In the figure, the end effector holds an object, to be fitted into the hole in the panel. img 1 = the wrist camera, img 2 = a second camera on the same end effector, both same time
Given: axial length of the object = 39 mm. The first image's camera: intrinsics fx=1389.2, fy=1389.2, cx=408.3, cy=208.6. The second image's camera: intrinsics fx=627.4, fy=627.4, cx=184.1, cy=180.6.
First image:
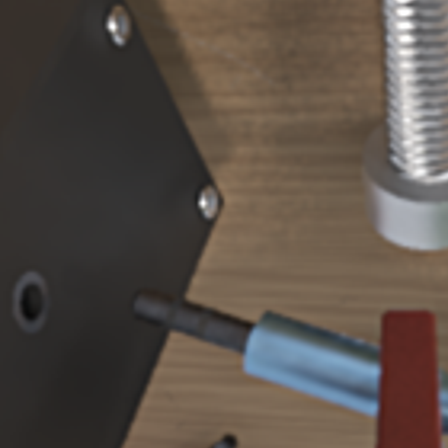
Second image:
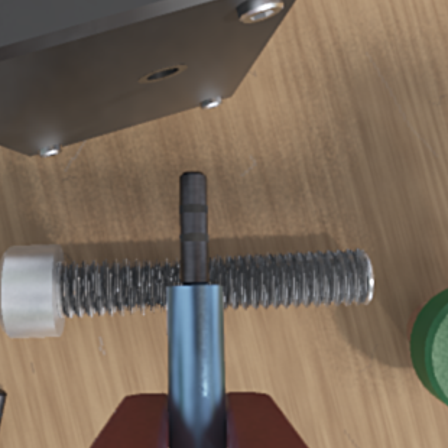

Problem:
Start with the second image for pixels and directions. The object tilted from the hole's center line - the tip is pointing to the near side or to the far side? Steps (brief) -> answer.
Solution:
If it were straight, the object would be seen about 88° from end-on
It's seen about 78° from end-on
Its back end leans 88 - 78 = 10° to the near side, so its tip points to the far side
=> Far side
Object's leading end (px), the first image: (137, 301)
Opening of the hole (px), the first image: (31, 302)
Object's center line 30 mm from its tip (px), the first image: (405, 391)
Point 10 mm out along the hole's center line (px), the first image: (112, 301)
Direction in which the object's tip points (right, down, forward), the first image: [-0.93, -0.28, 0.23]
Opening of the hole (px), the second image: (162, 73)
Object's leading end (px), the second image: (192, 172)
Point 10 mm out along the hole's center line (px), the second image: (185, 150)
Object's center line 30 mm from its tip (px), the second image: (197, 427)
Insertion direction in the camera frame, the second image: [-0.29, -0.96, 0.02]
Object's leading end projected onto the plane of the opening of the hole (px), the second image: (162, 73)
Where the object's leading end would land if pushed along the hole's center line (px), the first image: (31, 302)
